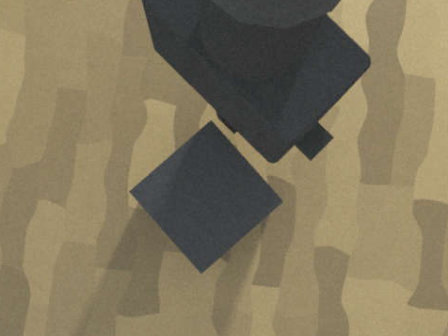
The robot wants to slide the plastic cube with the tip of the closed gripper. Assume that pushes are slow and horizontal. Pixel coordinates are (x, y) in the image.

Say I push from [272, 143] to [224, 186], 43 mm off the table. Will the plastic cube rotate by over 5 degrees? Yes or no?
No
